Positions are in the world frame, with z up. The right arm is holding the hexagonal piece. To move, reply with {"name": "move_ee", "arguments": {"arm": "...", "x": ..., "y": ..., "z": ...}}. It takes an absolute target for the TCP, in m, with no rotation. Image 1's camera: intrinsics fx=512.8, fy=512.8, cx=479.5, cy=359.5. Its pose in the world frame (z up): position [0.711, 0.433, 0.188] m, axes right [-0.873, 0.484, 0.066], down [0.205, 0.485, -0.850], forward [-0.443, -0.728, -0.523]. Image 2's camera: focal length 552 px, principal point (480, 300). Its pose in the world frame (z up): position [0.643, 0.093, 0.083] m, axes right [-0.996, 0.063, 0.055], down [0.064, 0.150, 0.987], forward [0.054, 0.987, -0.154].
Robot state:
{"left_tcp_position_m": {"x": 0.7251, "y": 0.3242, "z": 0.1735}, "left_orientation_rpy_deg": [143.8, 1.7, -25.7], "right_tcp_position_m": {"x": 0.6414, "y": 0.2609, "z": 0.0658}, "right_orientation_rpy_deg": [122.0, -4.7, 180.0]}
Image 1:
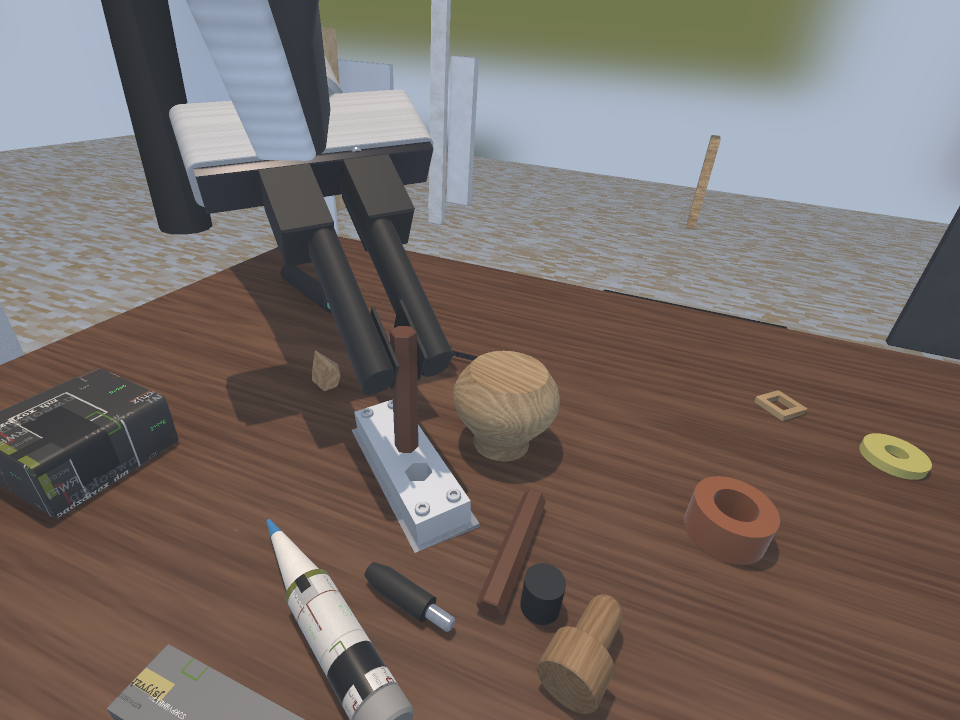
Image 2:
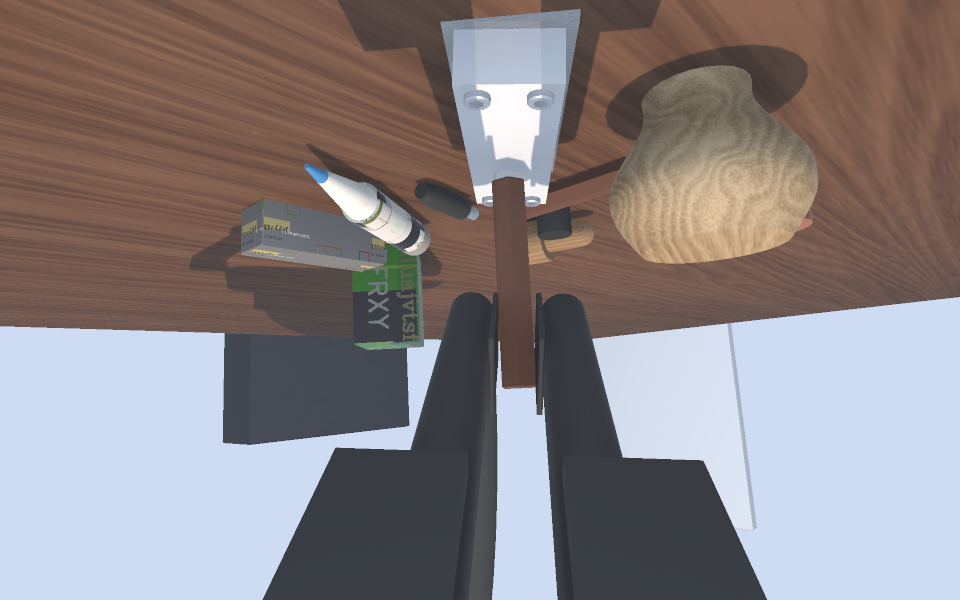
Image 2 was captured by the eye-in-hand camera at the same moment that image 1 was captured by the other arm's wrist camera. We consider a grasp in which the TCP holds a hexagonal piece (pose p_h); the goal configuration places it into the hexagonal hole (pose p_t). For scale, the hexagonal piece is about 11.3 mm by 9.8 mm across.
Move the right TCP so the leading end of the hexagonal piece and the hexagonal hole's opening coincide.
{"name": "move_ee", "arguments": {"arm": "right", "x": 0.6404, "y": 0.2730, "z": 0.0596}}
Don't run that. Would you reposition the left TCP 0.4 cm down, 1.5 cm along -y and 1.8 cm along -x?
{"name": "move_ee", "arguments": {"arm": "left", "x": 0.7071, "y": 0.3092, "z": 0.1695}}
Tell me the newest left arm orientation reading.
[143.8, 1.7, -25.7]
